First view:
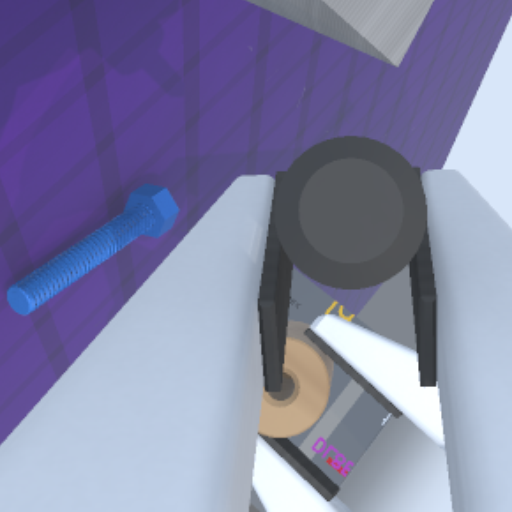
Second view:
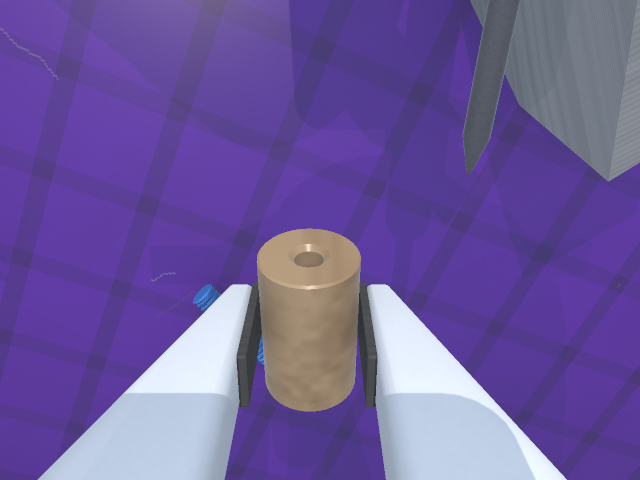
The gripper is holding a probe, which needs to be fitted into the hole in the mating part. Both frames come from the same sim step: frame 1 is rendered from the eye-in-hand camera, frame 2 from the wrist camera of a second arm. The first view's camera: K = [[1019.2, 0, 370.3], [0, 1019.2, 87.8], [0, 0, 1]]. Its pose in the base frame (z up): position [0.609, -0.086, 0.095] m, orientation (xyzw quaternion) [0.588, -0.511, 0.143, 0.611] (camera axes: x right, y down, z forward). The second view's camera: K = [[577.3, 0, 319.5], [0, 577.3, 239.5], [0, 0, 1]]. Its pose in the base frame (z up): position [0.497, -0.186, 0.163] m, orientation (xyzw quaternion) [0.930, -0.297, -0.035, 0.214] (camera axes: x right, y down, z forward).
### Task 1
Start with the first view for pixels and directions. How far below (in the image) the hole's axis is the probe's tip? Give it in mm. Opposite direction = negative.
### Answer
-25.9
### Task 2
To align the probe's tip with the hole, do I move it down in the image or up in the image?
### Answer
Down
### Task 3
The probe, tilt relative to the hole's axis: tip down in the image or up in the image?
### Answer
Down
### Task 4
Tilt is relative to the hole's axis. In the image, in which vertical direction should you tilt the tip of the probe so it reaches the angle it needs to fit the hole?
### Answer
Up
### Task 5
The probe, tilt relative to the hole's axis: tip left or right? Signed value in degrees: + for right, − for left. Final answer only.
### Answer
-1
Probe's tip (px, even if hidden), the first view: [346, 244]
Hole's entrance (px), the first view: [280, 387]
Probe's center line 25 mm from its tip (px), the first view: [347, 240]
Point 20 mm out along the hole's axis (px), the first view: [270, 407]
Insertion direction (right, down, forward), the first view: [-0.01, 0.13, 0.99]
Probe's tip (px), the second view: [468, 173]
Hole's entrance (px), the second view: [308, 255]
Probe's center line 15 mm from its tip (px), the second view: [486, 88]
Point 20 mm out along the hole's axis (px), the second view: [307, 148]
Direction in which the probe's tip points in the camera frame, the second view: [-0.05, 0.85, 0.53]
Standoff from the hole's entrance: 11.8 mm
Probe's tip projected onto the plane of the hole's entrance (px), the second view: [459, 231]
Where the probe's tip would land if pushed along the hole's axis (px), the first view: [347, 243]
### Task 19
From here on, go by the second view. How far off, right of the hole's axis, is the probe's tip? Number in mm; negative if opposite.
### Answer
26.3
